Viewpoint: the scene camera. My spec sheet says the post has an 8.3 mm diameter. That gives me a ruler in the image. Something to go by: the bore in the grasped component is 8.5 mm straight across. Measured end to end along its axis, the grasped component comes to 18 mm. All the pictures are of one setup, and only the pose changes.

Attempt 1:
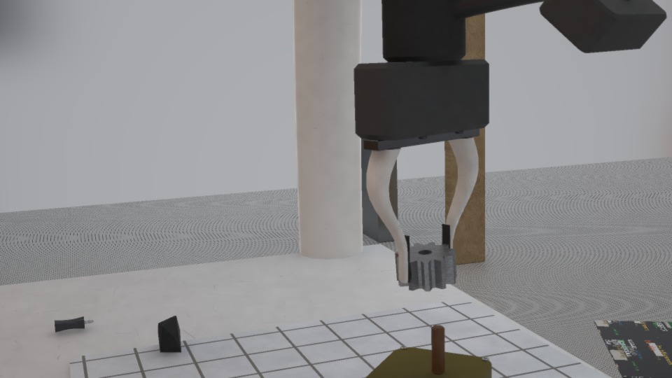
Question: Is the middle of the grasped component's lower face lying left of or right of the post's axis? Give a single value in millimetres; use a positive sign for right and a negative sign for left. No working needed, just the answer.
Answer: -6.5
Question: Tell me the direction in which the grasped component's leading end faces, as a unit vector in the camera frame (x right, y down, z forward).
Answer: [0.09, 0.96, 0.25]

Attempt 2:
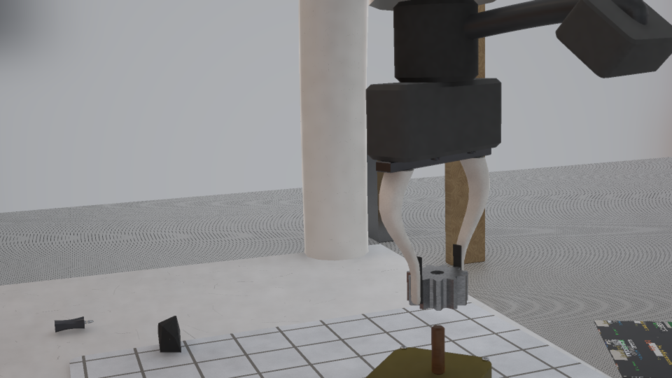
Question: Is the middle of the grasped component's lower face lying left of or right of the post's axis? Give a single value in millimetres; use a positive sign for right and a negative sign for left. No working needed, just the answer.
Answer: -0.1
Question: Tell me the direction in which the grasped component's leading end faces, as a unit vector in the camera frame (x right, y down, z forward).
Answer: [0.03, 0.99, 0.16]
